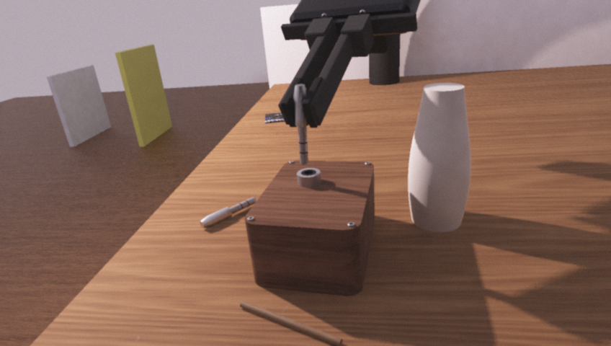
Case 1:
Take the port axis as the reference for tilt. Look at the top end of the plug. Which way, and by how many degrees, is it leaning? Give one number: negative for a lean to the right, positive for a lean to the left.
-2°

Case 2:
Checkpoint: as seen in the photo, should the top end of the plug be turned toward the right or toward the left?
left

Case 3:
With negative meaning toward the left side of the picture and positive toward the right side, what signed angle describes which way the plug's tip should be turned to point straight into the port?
+2°

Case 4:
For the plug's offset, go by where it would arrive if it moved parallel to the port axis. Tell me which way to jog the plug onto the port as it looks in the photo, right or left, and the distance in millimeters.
Right, 2.7 millimeters
